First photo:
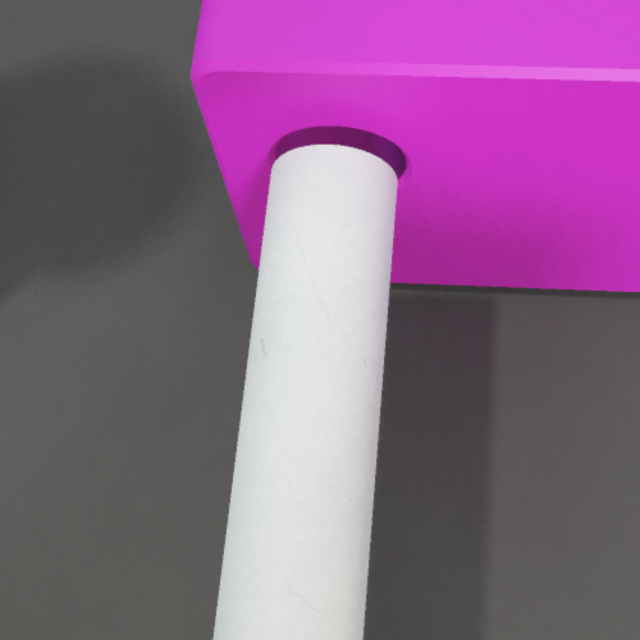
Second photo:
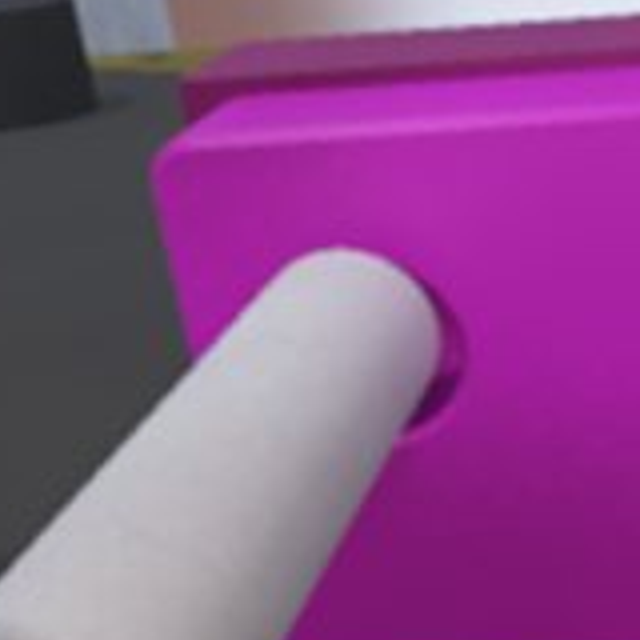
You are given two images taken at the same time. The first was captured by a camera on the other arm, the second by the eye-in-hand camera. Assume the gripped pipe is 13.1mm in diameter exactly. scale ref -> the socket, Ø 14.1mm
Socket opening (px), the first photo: (340, 165)
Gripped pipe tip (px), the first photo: (334, 178)
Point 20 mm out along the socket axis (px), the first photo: (323, 337)
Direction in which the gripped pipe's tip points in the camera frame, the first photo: [0.07, -0.91, 0.42]
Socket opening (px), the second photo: (367, 355)
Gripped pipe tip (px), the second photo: (349, 336)
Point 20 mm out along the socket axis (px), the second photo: (294, 463)
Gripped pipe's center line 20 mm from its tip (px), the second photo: (270, 445)
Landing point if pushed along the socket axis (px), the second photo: (360, 321)
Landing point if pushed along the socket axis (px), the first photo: (337, 151)
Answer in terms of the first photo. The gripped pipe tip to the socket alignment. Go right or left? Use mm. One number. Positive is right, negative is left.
0.5
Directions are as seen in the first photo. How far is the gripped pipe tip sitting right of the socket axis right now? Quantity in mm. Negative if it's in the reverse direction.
-0.5
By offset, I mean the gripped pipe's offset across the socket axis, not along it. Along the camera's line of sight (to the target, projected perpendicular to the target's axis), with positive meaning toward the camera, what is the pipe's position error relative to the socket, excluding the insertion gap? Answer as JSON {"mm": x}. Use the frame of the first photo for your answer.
{"mm": 2.7}
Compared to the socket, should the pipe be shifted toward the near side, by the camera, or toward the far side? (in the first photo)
Toward the far side, 2.7 mm.
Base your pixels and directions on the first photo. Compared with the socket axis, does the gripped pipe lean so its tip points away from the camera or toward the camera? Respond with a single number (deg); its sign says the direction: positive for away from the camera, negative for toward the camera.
0
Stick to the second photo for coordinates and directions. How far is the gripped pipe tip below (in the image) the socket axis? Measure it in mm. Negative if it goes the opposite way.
-2.7
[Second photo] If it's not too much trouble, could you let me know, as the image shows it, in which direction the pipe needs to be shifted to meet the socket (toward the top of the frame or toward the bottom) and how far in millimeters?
Toward the bottom of the frame, 2.7 mm
